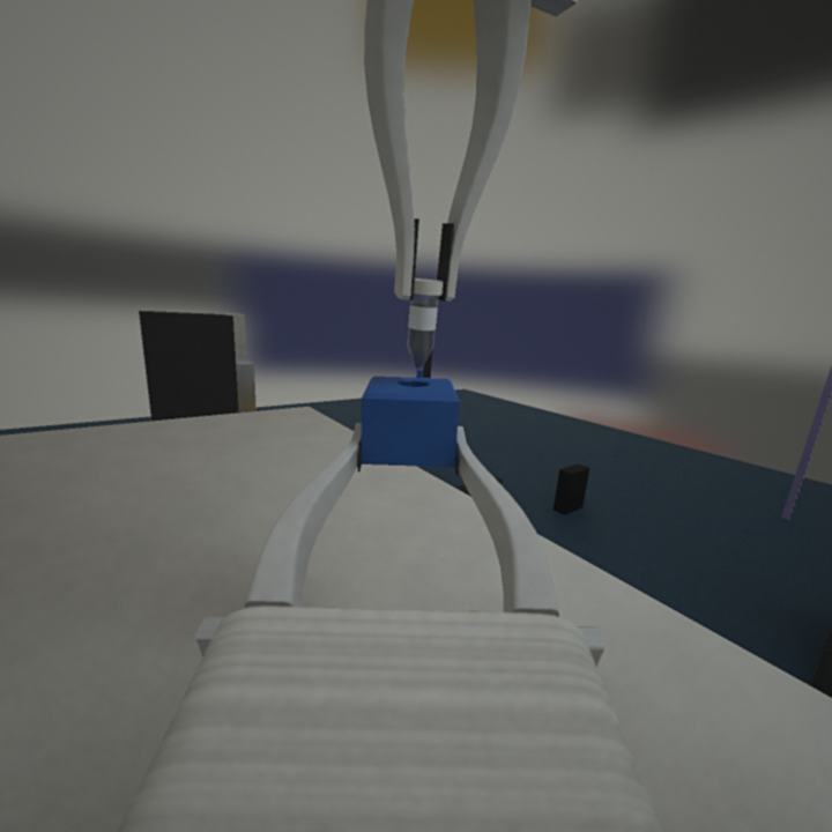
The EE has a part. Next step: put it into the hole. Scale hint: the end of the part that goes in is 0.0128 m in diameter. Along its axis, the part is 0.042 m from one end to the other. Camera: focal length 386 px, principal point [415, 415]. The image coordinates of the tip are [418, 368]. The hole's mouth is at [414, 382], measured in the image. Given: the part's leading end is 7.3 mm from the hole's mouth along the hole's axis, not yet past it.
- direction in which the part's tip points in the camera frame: [-0.08, 0.92, 0.39]

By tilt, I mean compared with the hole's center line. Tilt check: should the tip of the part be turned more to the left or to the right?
right

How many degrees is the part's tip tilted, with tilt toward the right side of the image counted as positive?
-2.6°

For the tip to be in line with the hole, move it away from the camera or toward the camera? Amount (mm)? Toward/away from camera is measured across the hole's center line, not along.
Unclear from this view: probably between 7.0 mm toward and 4.0 mm away. A closer look or another angle would help.
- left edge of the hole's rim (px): [399, 382]

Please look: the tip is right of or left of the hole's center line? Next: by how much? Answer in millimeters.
right, 1.8 mm

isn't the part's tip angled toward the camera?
no

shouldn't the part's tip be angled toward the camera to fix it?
yes
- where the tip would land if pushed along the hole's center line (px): [417, 383]
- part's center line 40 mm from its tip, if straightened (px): [421, 284]
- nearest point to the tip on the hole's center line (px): [414, 368]
